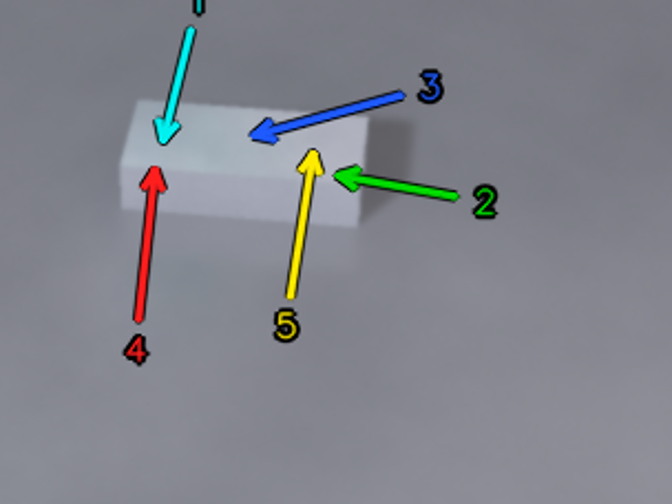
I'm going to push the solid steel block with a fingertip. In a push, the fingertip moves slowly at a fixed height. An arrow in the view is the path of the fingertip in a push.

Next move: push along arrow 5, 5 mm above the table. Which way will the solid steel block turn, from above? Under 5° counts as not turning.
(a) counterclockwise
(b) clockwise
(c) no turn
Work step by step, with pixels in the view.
The push goes from [290, 296] to [313, 153].
In the view, it goes mostly up.
The center of mass is at [245, 162].
The push's line passes right of the center of mass.
Pushing up, right of the center of mass, turns it counterclockwise.
Answer: a
